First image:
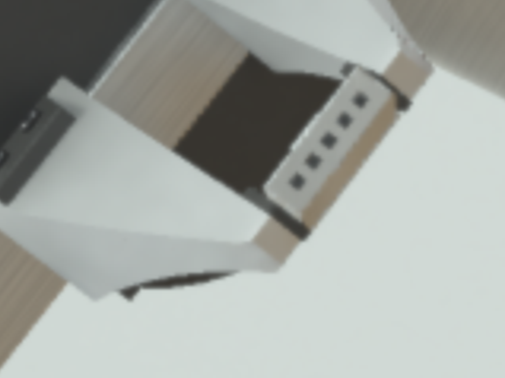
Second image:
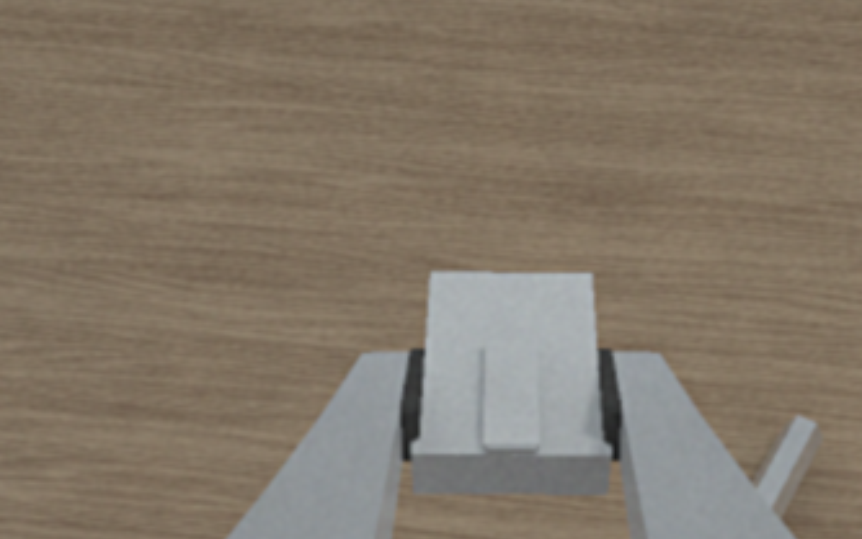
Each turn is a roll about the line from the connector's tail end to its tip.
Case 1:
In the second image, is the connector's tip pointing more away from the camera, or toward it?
Away
